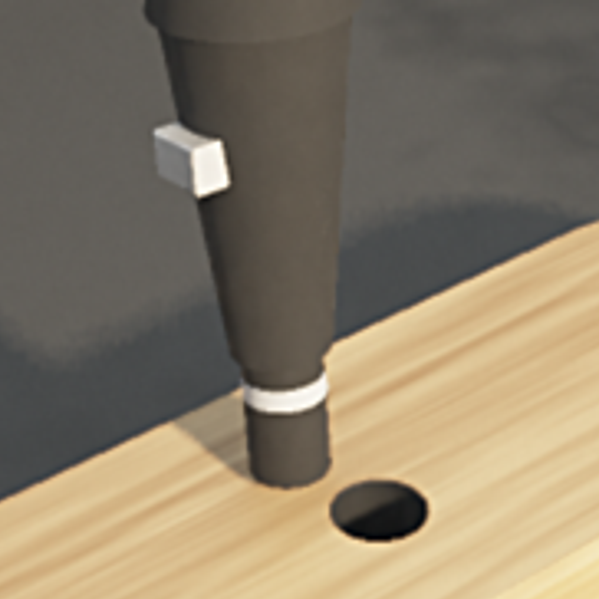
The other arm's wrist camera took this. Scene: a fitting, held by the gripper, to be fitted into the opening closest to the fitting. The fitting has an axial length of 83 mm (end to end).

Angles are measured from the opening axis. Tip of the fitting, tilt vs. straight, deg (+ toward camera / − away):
7°

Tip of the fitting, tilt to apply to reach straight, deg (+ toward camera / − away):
-7°

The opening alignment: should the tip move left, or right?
Right

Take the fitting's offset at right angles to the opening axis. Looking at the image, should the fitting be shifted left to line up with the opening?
No

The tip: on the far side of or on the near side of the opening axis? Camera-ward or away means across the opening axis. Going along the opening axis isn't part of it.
Far side

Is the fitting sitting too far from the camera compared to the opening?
Yes

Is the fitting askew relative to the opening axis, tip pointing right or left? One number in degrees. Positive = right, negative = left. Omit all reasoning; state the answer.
2

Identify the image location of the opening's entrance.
(379, 510)

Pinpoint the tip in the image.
(290, 468)

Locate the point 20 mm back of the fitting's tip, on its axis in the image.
(263, 132)

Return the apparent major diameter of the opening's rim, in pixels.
96 px

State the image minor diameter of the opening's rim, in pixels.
61 px

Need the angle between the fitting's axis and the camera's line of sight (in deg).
59 degrees

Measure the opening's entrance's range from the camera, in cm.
12.3 cm

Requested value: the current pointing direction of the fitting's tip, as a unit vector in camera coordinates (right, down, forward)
[0.04, 0.88, 0.47]

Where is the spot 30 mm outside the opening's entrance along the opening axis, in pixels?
(373, 8)

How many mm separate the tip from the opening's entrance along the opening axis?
0 mm

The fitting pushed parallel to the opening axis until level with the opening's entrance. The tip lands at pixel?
(291, 474)

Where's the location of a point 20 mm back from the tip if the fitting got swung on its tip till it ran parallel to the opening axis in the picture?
(278, 153)
